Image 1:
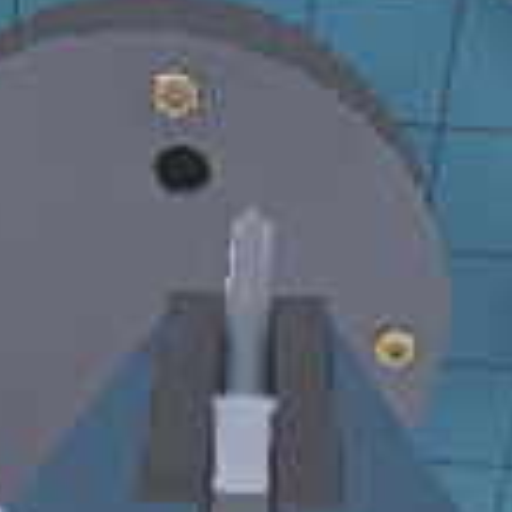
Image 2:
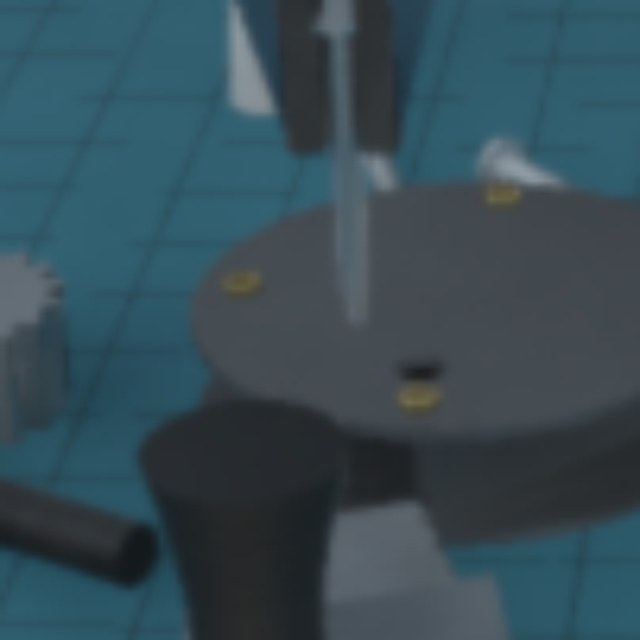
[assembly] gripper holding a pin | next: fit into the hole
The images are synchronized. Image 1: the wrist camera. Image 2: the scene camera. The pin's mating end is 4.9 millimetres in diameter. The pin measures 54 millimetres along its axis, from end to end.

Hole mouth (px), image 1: [182, 171]
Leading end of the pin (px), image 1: [252, 207]
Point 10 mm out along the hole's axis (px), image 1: [176, 203]
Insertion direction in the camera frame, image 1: [0.02, -0.49, 0.87]
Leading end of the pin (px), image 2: [357, 329]
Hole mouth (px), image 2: [421, 368]
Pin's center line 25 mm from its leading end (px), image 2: [348, 186]
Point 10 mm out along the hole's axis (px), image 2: [418, 311]
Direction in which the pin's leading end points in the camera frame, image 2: [0.02, 0.88, 0.47]
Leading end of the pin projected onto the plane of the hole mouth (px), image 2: [359, 361]
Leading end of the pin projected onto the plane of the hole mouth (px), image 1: [253, 189]
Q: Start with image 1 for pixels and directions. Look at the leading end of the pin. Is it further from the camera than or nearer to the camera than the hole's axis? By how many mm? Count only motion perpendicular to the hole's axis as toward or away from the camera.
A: 1.5 mm further
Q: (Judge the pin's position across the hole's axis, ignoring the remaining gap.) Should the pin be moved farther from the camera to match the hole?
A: No
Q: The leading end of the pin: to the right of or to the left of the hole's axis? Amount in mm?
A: 10.0 mm right
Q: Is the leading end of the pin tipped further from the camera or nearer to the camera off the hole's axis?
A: Further
